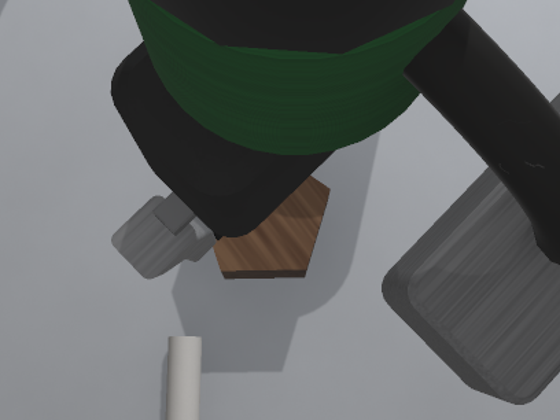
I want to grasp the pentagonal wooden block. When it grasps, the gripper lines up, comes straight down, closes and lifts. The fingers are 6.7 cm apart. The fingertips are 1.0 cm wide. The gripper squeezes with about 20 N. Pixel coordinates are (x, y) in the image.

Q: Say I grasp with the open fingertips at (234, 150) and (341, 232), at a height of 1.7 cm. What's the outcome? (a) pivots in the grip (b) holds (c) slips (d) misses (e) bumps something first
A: b
